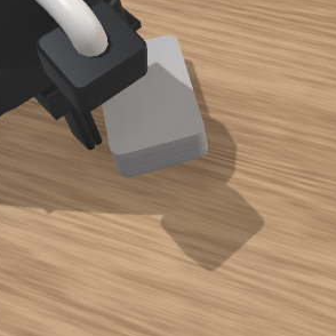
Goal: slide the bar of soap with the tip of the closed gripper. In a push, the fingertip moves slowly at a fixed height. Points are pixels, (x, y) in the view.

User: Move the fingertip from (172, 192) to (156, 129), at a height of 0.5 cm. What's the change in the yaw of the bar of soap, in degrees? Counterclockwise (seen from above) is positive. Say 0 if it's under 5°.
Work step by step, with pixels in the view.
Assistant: In the view, it goes mostly up.
The center of mass is at (149, 102). Projected to the push's height, it's at (151, 110).
The push's line passes through the center of mass.
Pushing up, through the center of mass, slides it with almost no turn.
Answer: 0
